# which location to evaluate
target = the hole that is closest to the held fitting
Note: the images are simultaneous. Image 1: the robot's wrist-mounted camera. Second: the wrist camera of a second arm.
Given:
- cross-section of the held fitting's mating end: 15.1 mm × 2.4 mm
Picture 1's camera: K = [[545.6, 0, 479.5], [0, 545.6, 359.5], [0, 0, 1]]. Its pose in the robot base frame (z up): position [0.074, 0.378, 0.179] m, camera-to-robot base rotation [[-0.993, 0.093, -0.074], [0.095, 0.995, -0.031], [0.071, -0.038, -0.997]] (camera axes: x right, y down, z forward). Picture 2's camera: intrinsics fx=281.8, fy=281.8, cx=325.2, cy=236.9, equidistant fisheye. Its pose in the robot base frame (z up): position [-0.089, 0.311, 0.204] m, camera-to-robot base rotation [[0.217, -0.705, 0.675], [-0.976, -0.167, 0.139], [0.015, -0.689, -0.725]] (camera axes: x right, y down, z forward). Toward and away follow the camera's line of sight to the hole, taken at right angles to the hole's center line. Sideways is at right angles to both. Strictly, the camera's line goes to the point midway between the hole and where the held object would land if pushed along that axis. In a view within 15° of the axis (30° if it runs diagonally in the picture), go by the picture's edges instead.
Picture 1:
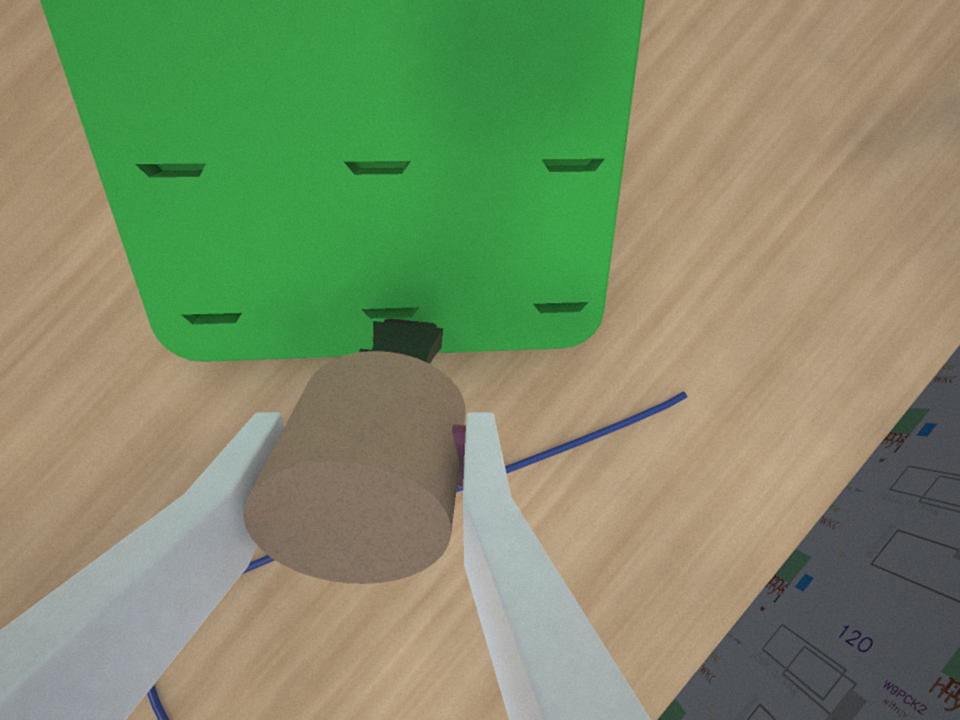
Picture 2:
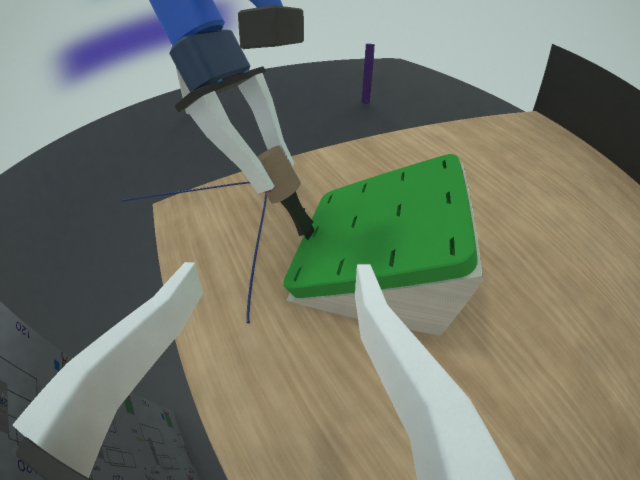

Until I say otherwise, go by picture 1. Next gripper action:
Swing the held fitting's tail end 5° right and 4° farther from the camera, pivoting on its leading end. Turn it 6° counterclockwise, as seen from its tail end. Shift the held fitting 6.2 mm left and 2.1 mm closer to the camera. Then guide it straight in.
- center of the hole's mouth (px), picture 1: (390, 313)
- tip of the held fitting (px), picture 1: (411, 323)
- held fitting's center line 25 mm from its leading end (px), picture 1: (399, 360)
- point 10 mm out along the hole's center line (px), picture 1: (388, 328)
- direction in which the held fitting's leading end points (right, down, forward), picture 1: [0.00, -0.43, 0.90]
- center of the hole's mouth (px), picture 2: (315, 231)
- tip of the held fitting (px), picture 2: (310, 235)
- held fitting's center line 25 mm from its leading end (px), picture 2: (298, 213)
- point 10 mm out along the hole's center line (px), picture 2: (309, 223)
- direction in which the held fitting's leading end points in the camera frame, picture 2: [0.41, 0.76, 0.51]
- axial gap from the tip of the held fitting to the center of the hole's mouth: 1.3 mm
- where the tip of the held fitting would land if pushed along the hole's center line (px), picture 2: (311, 236)
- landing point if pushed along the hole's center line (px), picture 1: (411, 321)
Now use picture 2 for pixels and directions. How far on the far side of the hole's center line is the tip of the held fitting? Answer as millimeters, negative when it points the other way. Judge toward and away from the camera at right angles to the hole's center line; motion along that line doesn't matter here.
-2.4
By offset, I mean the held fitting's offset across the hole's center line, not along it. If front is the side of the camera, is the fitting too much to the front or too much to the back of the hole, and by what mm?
Too much to the front, 2.4 mm.
